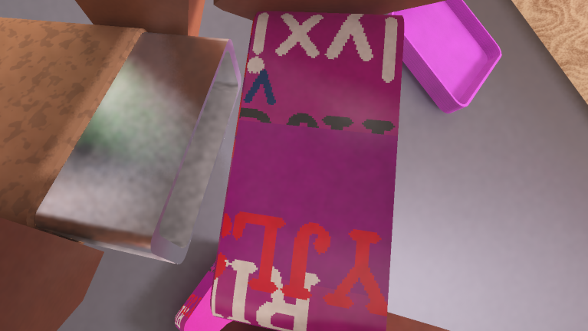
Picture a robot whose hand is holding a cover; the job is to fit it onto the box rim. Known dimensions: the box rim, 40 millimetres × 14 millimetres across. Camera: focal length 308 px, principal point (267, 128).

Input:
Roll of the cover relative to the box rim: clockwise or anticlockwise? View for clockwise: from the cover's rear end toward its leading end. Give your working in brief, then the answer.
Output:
Across its leading end, its midline runs from (226, 301) to (265, 30)
Matched to the box rim, that would run from (210, 310) to (271, 55)
So it's rolled about 20° anticlockwise
Answer: anticlockwise

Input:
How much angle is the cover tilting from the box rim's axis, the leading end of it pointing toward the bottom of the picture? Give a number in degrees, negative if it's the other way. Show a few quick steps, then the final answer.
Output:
Leading end at (247, 155)
20 mm back along its center line: (374, 170)
If it were straight, that would be at (374, 174)
The difference has a component of 4.1 px toward the top of the picture
At about 6.62 px/mm, that's 4.1 / 6.62 = 0.6 mm
Its rear end leans asin(0.6 / 20) = 2° that way, so its leading end points toward the bottom of the picture
Answer: 2

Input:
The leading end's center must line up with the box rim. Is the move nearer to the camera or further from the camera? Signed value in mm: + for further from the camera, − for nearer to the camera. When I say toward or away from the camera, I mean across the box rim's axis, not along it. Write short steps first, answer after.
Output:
Leading end at (247, 155), box rim at (208, 142)
Gap along the axis ≈ 8.4 mm
Pushed straight on, it lands at (199, 148)
Its miss has a component of 7.0 px nearer to the camera
Scale that way ≈ 2.18 px/mm
Offset = 7.0 / 2.18 = 3.2 mm
Answer: 3.2

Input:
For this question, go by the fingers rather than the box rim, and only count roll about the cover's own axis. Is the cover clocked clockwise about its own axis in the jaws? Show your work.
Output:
Across its leading end, its midline runs from (226, 301) to (265, 30)
Square in the fingers, that would run from (233, 290) to (261, 19)
So it's rolled about 10° clockwise
Answer: yes

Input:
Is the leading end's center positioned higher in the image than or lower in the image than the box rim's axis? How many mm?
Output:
lower, 1.2 mm

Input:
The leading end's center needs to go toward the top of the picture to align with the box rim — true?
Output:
yes
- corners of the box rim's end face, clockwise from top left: (230, 34), (242, 81), (182, 266), (146, 251)
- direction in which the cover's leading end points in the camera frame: [-0.98, -0.10, 0.18]
